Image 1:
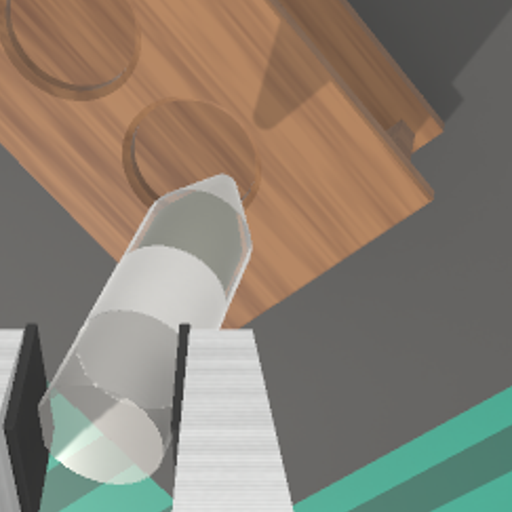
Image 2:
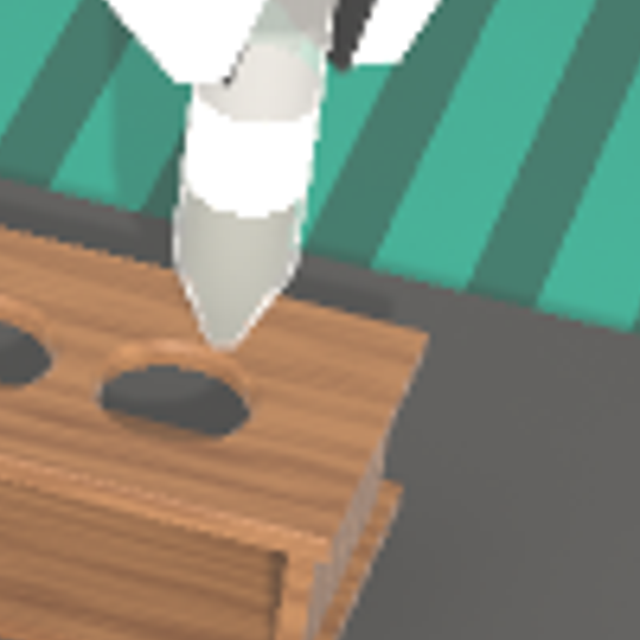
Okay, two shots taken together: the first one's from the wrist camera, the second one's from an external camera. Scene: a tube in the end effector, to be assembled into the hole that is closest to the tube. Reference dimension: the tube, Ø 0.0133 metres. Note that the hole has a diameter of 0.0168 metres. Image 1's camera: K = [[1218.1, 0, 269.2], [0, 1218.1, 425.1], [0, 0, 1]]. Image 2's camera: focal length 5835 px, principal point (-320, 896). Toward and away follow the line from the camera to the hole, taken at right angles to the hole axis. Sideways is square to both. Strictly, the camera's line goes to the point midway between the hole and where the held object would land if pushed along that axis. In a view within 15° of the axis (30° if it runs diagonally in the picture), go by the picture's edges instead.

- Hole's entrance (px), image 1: (191, 164)
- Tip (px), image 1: (224, 185)
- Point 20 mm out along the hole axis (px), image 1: (153, 238)
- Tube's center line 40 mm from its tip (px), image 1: (123, 387)
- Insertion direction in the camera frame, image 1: [0.17, -0.61, 0.78]
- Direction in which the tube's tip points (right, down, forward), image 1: [0.23, -0.66, 0.71]
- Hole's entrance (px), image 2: (175, 390)
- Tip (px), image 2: (222, 340)
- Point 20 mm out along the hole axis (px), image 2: (195, 239)
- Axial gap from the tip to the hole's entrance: 5 mm
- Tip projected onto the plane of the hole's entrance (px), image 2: (217, 378)
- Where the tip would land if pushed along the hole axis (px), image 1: (232, 167)
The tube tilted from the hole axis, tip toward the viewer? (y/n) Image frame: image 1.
Yes
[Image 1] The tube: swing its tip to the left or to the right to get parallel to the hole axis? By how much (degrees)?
Left, 1°
